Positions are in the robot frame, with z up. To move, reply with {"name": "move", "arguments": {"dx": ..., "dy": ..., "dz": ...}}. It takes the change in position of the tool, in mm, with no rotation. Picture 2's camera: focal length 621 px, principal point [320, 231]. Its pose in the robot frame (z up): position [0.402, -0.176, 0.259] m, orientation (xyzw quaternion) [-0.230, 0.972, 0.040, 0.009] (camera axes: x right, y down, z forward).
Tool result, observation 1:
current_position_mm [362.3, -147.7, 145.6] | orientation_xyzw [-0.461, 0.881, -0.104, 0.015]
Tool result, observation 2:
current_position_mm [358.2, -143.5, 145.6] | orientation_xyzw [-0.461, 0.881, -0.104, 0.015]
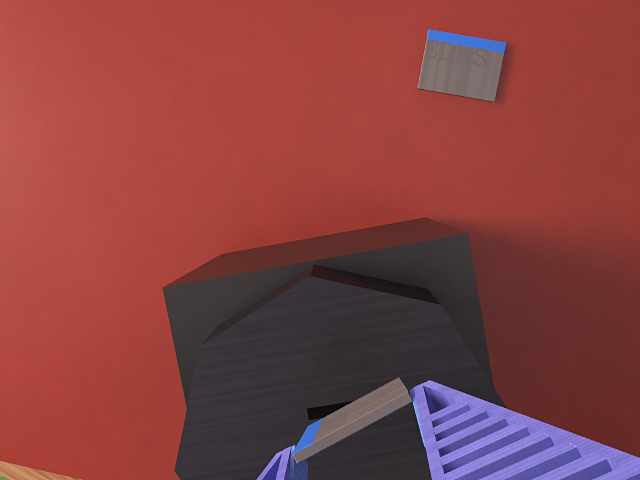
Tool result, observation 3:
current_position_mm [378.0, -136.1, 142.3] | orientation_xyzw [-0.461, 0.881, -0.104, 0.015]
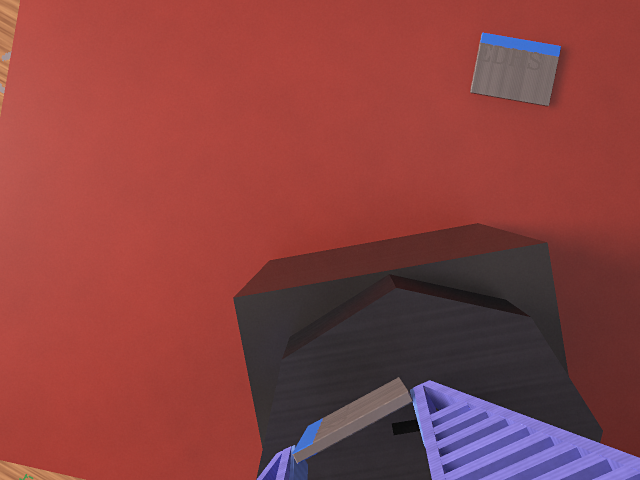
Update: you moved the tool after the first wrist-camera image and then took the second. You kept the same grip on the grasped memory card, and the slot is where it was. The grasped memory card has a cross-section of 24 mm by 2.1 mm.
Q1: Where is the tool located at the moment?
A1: [378.0, -136.1, 142.3]

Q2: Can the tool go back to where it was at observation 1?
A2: {"name": "move", "arguments": {"dx": -15.7, "dy": -11.6, "dz": 3.3}}

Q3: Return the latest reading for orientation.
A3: [-0.461, 0.881, -0.104, 0.015]

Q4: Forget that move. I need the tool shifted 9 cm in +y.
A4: {"name": "move", "arguments": {"dx": 0.0, "dy": 90.0, "dz": 0.0}}
